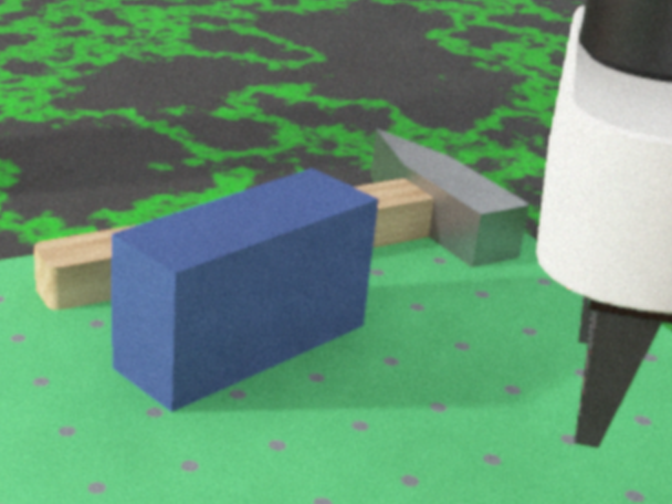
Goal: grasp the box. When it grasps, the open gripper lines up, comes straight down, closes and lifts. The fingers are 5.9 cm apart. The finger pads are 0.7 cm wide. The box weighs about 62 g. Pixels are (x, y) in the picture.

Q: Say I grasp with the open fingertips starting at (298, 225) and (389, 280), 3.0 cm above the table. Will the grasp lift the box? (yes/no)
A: yes
